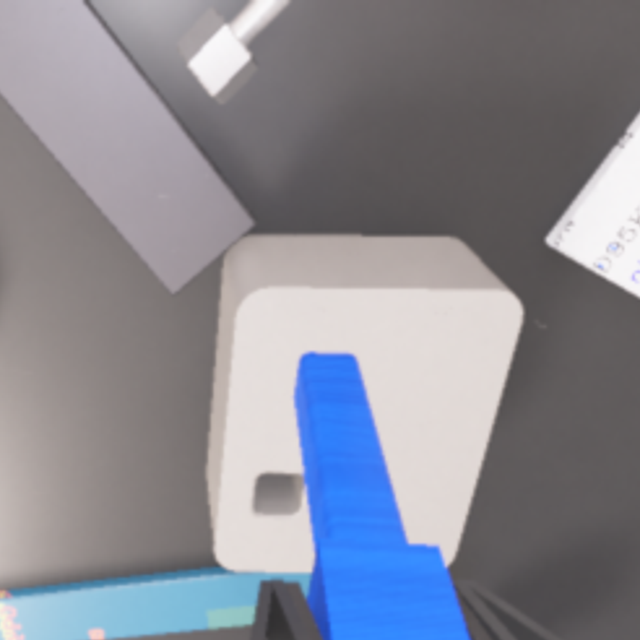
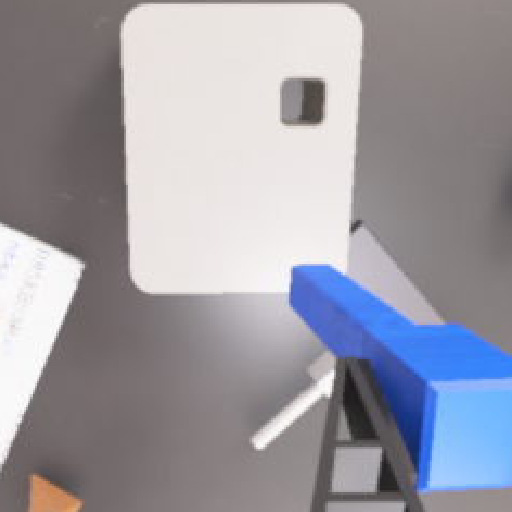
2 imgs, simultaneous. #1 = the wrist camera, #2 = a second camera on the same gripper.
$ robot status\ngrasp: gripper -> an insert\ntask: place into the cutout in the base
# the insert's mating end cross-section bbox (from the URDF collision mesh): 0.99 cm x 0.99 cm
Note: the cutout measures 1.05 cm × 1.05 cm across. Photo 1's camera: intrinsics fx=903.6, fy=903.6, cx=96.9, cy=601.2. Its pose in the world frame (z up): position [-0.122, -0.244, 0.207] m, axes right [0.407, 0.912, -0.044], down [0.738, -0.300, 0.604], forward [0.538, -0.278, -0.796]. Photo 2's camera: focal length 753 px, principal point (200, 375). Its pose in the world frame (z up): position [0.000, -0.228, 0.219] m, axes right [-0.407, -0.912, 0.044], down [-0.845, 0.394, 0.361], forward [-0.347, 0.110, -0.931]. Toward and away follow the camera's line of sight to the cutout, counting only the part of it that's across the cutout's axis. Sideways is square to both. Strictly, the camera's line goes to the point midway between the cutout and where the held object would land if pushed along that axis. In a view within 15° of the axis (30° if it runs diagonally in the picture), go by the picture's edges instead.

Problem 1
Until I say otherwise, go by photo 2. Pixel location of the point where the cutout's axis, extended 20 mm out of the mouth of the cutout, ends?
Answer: (319, 104)

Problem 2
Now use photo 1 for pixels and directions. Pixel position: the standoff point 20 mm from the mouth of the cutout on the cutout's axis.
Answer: (290, 546)

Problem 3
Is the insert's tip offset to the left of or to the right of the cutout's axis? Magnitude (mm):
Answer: right, 14.1 mm

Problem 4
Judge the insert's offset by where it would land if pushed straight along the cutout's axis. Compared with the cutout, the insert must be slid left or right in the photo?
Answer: Left

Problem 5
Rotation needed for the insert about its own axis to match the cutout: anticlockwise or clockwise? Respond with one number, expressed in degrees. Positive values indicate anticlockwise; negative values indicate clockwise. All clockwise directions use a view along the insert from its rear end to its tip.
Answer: 0

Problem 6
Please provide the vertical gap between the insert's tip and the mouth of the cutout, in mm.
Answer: 24.2 mm

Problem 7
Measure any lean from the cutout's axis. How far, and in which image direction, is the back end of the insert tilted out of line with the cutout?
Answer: 4° to the left

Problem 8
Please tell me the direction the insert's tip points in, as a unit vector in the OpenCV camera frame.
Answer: [0.11, -0.63, 0.77]

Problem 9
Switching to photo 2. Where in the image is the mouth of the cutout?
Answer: (302, 102)

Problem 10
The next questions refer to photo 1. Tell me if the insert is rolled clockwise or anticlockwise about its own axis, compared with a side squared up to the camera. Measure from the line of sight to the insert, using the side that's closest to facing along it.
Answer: clockwise

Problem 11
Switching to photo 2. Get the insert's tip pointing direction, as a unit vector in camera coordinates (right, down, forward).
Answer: [-0.11, -0.33, 0.94]

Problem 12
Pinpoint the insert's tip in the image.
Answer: (311, 286)

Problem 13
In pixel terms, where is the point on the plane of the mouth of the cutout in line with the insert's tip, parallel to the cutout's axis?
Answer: (293, 261)

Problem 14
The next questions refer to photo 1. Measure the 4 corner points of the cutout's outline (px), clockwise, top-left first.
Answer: (257, 473), (306, 474), (300, 516), (252, 515)

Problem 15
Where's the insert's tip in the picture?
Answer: (325, 379)

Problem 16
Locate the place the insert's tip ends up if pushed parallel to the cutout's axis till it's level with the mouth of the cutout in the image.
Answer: (305, 327)

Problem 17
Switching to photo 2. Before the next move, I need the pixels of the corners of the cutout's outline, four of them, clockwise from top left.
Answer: (281, 77), (326, 77), (324, 126), (279, 126)

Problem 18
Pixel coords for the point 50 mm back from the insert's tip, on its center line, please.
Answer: (388, 355)

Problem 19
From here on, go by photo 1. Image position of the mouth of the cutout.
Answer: (279, 495)

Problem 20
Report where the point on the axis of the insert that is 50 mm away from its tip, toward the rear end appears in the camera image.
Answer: (359, 550)

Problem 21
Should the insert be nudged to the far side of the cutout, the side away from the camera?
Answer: Yes

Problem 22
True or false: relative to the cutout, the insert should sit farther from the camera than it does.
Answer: True

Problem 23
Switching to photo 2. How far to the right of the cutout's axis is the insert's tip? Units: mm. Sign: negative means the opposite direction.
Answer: -0.5

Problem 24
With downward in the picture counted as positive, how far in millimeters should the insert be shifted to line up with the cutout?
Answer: -37.1 mm

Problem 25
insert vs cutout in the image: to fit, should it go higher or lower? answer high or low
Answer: high
